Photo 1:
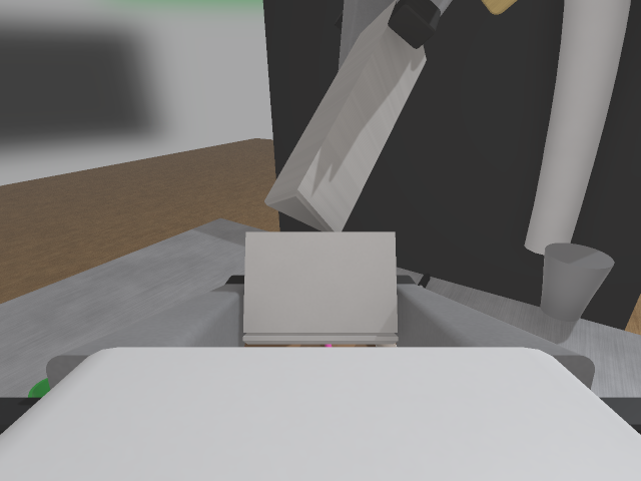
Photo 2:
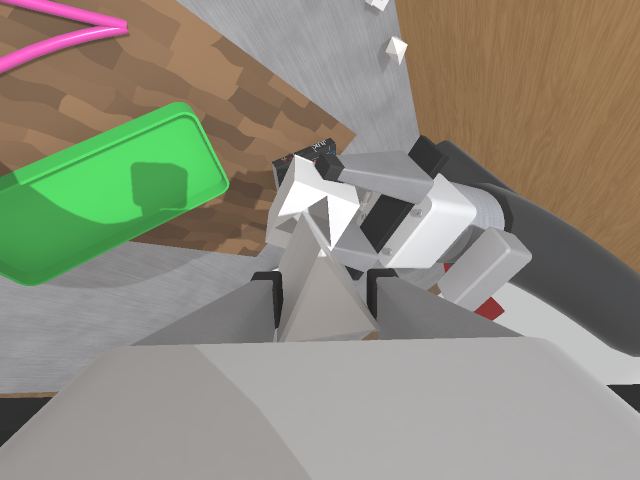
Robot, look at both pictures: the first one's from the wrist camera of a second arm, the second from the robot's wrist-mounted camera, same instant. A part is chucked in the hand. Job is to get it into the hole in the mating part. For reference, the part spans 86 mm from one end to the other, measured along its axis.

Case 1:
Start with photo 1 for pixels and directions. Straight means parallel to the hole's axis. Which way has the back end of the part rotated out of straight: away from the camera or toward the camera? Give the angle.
Away from the camera, 8°
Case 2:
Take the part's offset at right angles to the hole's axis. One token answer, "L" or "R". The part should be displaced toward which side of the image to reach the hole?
R
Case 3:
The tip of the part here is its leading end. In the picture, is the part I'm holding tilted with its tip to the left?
Yes
